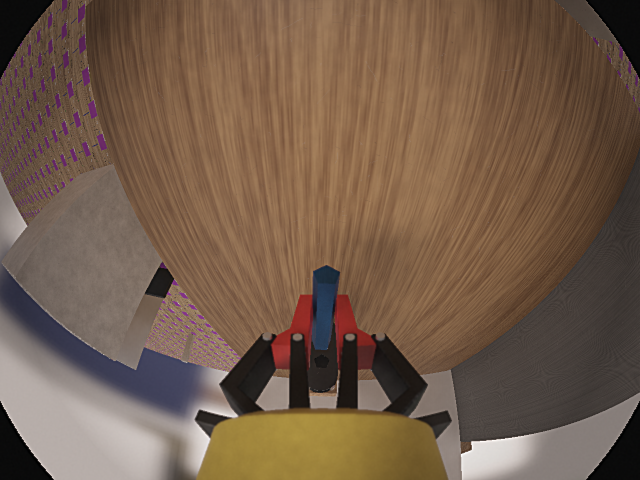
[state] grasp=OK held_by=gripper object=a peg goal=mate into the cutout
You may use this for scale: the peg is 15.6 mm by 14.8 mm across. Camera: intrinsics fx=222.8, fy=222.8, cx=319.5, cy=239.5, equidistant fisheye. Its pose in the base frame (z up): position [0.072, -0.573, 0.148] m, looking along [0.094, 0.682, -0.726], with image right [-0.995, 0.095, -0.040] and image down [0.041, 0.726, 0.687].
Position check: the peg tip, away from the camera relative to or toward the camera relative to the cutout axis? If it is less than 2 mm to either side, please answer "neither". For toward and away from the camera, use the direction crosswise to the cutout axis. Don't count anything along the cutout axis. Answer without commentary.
neither
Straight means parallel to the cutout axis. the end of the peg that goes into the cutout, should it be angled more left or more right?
right
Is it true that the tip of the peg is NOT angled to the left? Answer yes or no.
no
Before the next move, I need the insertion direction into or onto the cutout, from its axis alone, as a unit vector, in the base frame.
[0.09, 1.00, 0.00]
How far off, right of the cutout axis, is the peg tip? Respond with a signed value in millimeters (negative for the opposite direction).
-1
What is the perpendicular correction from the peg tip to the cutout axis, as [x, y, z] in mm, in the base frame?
[-0.8, 0.1, 0.7]
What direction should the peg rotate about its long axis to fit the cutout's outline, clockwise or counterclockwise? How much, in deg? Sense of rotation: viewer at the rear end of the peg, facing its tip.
clockwise, 2 deg
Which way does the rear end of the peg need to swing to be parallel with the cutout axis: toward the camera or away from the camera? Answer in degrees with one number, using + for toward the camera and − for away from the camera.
+6
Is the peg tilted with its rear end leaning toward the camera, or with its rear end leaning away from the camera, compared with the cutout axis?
away
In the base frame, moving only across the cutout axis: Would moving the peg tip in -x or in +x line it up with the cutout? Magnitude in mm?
-x, 1 mm
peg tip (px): [321, 342]
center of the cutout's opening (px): [321, 361]
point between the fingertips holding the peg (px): [323, 306]
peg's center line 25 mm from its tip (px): [322, 328]
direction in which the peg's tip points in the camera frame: [-0.03, 0.80, 0.61]
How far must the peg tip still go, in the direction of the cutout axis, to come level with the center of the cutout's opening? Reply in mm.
Hard to tell at this size: about 41 to 67 mm. A closer look would help.
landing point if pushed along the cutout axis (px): [321, 360]
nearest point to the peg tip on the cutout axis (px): [322, 343]
